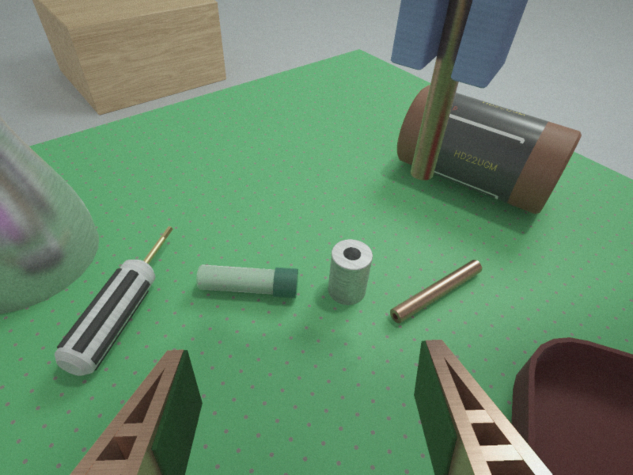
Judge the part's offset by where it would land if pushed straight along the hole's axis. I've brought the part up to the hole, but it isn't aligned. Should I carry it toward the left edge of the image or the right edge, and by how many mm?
The left edge, 23.6 mm
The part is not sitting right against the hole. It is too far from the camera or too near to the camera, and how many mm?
Too near to the camera, by 9.8 mm.
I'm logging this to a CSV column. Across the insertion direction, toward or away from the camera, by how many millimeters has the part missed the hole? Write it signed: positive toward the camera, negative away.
9.8
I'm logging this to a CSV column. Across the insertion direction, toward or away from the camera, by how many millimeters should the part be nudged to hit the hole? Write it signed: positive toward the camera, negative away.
-9.8
